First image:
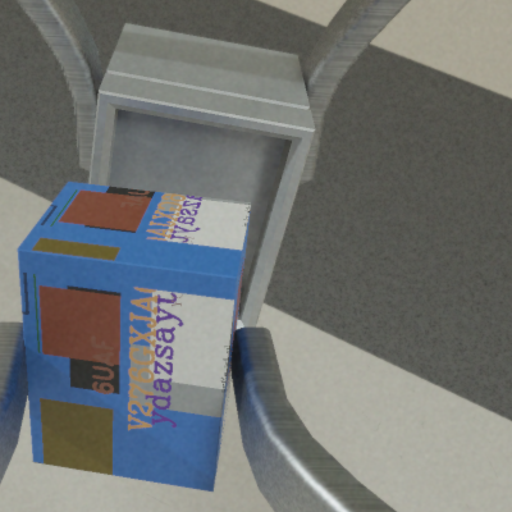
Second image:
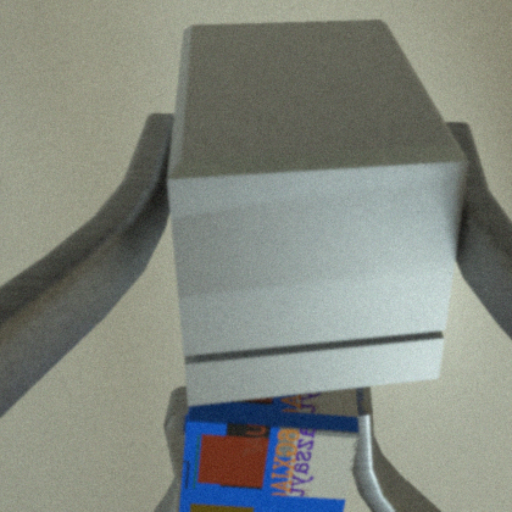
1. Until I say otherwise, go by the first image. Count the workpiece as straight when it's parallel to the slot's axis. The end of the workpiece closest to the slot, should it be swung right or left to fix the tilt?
It should be swung left.

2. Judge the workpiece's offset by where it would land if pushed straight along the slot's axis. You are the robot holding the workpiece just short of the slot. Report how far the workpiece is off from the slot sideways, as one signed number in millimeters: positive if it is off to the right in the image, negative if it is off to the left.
-4 mm

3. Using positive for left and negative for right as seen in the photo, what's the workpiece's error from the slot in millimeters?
+4 mm

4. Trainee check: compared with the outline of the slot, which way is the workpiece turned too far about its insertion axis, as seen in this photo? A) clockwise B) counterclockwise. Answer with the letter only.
B

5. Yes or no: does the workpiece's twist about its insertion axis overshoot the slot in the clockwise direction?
No

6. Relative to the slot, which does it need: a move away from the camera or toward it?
toward

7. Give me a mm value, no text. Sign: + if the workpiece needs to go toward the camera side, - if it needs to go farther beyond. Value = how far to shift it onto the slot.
3

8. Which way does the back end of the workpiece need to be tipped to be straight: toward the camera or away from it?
The back end needs to be tipped away from the camera.

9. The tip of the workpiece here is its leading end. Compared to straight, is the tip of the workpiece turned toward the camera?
No
